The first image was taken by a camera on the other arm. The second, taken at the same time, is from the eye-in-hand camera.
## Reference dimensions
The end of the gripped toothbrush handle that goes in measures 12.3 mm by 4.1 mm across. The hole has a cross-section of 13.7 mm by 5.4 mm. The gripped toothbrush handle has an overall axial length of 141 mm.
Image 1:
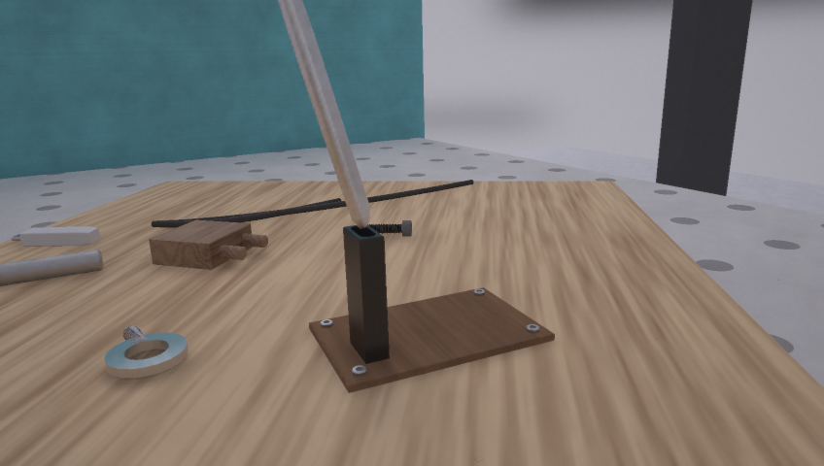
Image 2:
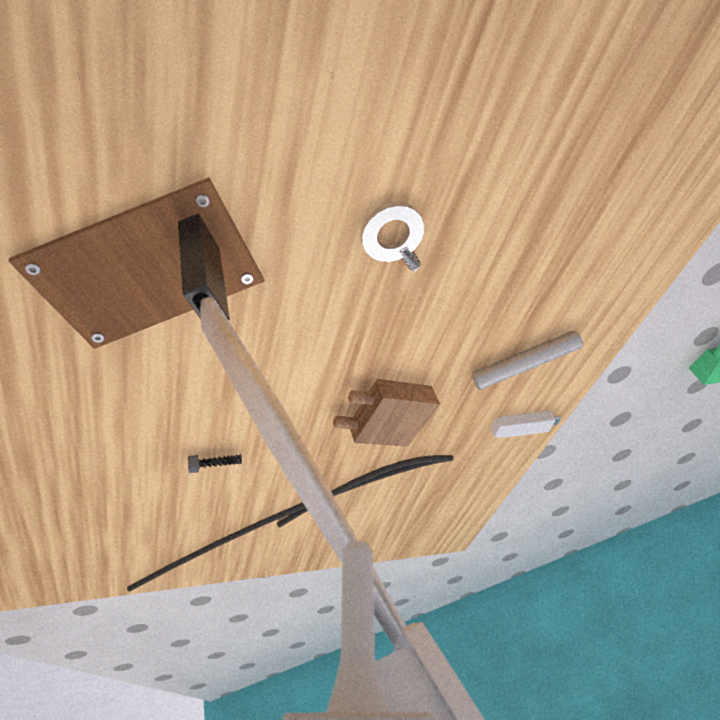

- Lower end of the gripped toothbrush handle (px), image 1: (364, 223)
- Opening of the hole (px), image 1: (362, 231)
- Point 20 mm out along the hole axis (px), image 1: (359, 168)
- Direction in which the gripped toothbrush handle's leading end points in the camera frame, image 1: [0.26, 0.88, 0.40]
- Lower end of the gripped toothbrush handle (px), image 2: (204, 308)
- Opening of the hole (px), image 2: (207, 308)
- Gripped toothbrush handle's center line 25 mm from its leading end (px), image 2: (231, 352)
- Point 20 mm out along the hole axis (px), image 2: (211, 351)
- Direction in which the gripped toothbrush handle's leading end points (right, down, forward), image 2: [-0.48, -0.56, 0.67]
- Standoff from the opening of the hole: 3.4 mm
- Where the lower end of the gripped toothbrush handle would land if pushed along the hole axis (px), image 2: (203, 301)
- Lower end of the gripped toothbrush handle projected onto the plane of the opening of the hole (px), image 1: (364, 233)
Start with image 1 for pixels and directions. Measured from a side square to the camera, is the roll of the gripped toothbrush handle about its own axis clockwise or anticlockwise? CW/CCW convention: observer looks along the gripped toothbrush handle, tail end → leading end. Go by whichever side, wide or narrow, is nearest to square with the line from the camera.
Clockwise
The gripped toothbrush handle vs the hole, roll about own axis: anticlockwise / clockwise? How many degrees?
32° clockwise
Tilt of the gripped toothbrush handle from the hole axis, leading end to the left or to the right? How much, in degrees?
14° right
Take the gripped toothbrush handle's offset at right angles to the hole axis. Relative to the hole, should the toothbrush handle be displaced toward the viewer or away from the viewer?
Away from the viewer
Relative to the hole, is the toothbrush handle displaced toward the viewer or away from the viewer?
Toward the viewer
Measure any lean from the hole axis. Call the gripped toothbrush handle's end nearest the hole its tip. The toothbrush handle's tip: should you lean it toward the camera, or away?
toward
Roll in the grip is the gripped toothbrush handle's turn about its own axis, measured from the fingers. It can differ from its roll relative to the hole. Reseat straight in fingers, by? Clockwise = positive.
-19°
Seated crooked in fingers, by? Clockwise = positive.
+19°
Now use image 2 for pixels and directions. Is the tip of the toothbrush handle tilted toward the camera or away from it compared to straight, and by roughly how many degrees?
Away from the camera, 7°
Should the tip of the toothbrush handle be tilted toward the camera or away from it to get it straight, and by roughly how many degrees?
Toward the camera, 7°
